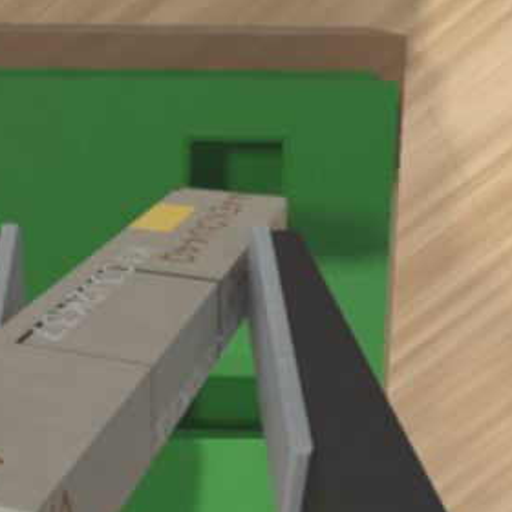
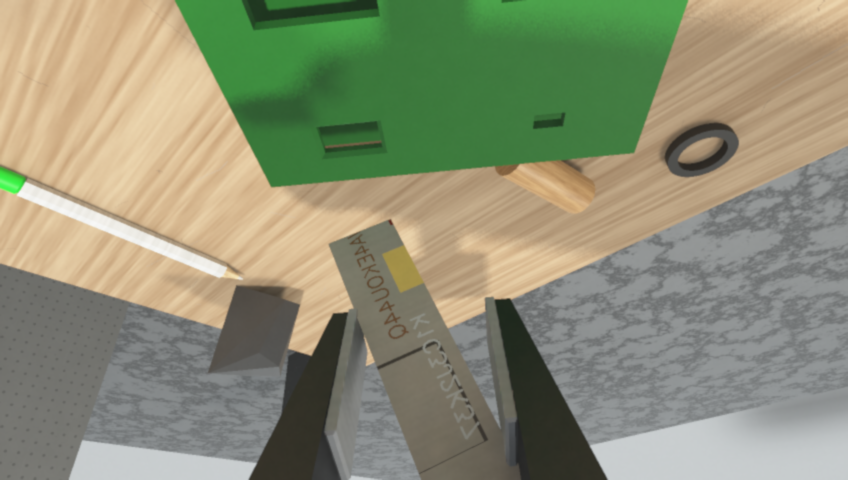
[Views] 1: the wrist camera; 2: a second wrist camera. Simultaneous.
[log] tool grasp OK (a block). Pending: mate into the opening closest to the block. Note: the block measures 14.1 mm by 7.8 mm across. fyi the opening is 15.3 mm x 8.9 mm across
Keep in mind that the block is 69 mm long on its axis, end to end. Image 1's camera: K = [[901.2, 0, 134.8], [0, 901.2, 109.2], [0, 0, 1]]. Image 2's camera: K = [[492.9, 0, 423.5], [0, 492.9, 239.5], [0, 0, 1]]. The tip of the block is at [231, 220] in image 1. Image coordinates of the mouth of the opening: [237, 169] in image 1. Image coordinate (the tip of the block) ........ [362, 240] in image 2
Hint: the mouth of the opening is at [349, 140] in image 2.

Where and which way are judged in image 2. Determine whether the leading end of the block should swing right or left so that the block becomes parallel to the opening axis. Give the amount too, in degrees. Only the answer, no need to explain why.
right, 20 degrees

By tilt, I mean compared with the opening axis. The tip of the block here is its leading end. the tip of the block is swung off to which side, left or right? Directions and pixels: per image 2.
left

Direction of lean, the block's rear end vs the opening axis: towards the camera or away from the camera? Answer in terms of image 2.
towards

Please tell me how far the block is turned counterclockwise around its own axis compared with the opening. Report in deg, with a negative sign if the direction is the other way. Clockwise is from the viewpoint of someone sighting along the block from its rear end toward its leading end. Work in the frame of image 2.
1

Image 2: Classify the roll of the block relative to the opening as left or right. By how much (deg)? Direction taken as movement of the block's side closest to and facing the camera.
left, 1 degree

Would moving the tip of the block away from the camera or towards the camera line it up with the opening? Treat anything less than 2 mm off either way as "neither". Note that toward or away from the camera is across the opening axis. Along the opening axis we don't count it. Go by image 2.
neither

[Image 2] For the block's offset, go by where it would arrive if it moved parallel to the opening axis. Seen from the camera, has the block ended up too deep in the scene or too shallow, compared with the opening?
Too shallow
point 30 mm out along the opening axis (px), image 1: [262, 219]
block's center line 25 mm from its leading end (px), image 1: [168, 289]
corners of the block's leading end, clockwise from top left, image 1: [184, 191], [282, 200], [280, 250], [184, 239]
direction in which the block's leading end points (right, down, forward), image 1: [0.36, -0.17, 0.92]
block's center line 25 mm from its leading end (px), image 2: [405, 334]
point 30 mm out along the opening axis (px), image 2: [343, 235]
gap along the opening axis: 31.5 mm
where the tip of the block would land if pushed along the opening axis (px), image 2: [366, 139]
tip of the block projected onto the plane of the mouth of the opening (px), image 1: [211, 167]

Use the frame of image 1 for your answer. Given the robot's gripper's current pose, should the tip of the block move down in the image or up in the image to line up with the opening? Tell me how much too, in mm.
down, 0.3 mm
